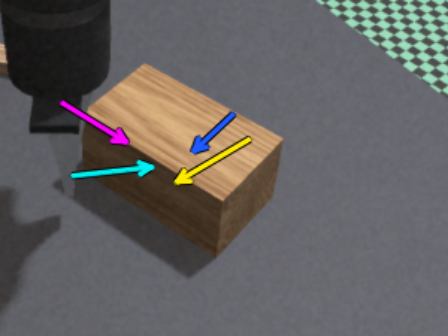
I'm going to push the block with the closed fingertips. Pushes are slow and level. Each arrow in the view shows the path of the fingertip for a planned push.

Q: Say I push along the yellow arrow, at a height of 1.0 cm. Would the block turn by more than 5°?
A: Yes
